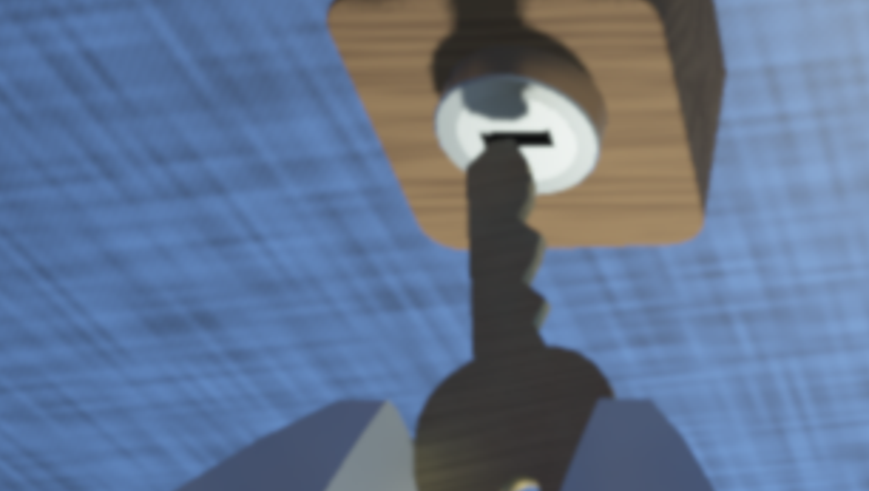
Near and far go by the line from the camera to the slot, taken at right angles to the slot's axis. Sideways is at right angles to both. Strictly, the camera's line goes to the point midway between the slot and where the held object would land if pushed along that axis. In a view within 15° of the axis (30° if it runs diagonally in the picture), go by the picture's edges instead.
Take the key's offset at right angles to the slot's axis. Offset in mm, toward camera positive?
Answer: 1.7 mm
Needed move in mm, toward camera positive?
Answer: -1.7 mm
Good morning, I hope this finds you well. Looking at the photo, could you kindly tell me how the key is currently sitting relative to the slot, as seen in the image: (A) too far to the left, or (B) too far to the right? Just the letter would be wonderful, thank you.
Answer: A
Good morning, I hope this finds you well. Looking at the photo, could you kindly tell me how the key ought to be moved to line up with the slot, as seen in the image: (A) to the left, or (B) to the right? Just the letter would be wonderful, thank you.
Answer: B
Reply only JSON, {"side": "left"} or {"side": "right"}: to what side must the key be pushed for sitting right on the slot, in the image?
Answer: {"side": "right"}
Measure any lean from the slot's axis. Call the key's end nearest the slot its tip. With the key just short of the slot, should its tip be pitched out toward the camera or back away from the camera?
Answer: Back away from the camera
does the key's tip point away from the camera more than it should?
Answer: no
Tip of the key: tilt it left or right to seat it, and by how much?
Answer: Right by 17°
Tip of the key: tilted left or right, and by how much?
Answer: Left by 17°
